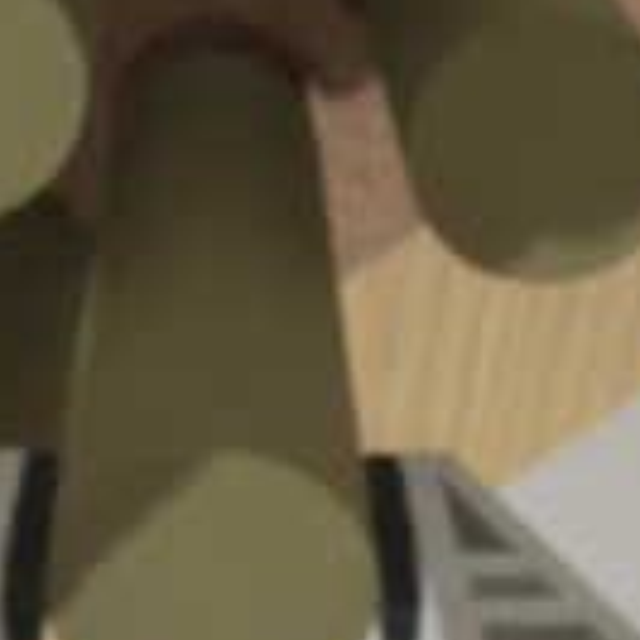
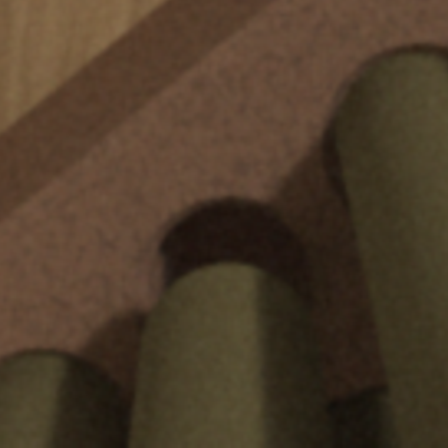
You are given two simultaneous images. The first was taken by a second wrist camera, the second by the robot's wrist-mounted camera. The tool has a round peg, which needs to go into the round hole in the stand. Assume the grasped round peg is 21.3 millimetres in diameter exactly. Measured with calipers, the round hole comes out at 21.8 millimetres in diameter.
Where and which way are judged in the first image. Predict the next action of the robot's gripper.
It's lined up and straight, so guide it straight in.
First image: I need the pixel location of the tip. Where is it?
(214, 151)
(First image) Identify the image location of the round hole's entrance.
(212, 117)
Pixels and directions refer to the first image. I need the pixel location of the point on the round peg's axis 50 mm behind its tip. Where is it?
(212, 382)
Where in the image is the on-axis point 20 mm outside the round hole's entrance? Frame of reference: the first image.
(212, 186)
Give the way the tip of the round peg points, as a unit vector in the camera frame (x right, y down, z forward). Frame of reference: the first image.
[0.00, -0.49, 0.87]
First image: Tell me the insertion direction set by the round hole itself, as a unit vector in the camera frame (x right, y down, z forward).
[0.00, -0.49, 0.87]
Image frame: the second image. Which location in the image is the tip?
(230, 353)
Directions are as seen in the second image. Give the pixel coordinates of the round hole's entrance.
(231, 295)
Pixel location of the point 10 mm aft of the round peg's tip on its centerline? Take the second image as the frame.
(230, 418)
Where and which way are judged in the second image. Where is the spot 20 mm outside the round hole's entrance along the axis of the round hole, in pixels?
(231, 415)
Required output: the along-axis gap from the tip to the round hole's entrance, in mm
10.4 mm
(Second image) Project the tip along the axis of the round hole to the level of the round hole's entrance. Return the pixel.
(229, 295)
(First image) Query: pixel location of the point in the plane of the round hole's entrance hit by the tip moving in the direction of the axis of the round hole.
(214, 117)
